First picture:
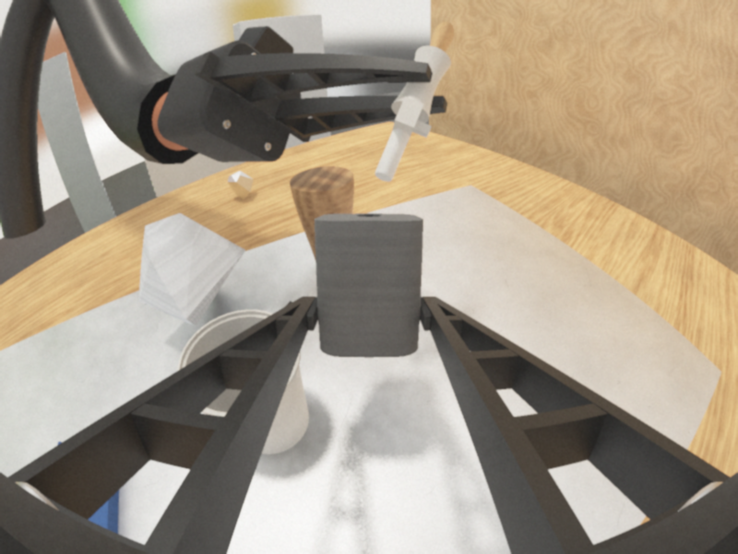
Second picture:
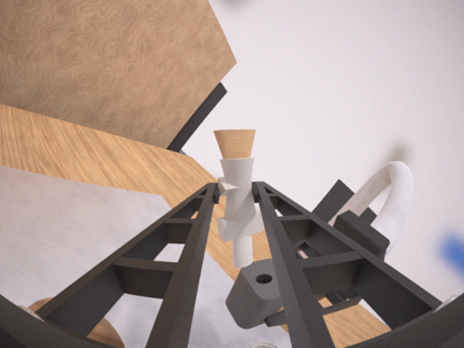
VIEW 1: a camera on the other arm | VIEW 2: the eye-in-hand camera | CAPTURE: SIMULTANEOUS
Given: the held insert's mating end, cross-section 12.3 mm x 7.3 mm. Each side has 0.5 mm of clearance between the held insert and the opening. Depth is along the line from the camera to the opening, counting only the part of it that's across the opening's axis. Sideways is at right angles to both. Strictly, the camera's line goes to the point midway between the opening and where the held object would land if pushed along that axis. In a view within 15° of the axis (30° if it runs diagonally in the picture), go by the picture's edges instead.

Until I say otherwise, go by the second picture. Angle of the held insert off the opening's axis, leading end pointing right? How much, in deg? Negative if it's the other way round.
23
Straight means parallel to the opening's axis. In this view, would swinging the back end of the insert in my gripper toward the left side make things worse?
Yes
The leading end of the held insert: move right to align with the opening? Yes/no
Yes
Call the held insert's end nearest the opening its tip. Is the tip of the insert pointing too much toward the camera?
Yes
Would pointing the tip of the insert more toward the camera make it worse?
Yes
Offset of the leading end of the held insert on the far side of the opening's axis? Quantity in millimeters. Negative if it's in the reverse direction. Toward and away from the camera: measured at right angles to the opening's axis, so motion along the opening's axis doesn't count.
-10.9
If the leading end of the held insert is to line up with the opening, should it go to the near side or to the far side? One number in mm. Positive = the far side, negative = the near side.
10.9
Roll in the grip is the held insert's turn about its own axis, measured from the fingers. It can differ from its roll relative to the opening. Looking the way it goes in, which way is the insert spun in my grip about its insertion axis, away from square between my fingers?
Counterclockwise
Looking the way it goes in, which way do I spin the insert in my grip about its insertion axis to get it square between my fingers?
Clockwise
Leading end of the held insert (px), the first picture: x=383, y=177
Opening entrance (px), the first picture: x=369, y=215
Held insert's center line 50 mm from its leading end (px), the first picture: x=425, y=77
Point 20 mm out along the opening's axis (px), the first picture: x=369, y=157
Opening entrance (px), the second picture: x=264, y=278
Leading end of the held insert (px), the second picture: x=243, y=263
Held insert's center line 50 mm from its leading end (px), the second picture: x=238, y=179
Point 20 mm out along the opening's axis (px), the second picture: x=275, y=258
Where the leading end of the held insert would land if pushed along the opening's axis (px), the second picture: x=236, y=278
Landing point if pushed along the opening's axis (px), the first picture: x=383, y=212
